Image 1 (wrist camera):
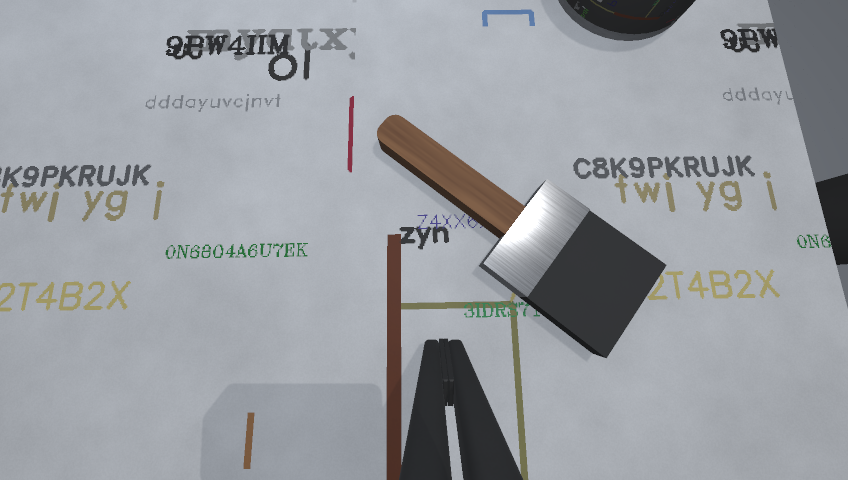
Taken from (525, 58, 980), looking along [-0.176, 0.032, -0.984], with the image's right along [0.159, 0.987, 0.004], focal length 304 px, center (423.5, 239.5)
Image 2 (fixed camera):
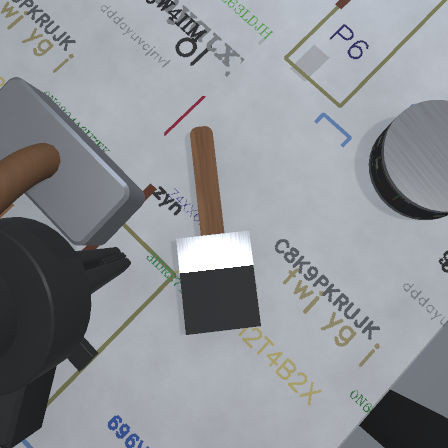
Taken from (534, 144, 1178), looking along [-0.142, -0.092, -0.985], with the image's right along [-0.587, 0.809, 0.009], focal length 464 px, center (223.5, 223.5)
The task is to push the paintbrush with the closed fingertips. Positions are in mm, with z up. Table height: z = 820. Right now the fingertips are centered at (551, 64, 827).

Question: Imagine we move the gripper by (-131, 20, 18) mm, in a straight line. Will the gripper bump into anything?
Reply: No.
